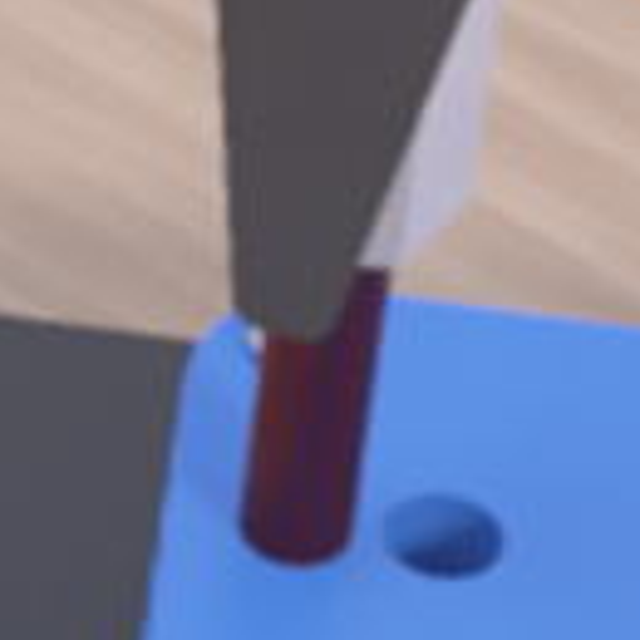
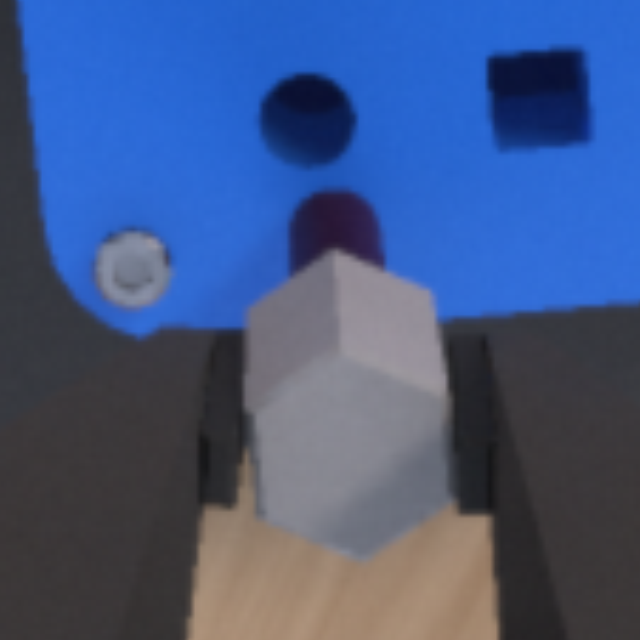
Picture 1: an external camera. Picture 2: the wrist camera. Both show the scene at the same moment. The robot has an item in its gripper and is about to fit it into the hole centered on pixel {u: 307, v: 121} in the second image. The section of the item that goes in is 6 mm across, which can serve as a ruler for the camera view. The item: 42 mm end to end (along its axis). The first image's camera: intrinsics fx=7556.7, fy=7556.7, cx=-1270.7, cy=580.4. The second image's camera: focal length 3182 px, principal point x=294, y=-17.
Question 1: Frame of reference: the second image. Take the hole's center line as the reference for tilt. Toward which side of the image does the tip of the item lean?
Left
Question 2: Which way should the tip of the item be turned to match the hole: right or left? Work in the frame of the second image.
Right
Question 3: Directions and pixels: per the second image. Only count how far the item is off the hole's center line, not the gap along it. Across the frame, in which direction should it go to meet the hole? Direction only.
left
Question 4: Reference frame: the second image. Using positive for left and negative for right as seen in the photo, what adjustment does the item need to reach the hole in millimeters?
+1.8 mm
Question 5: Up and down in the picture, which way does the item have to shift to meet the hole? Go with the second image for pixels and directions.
Up
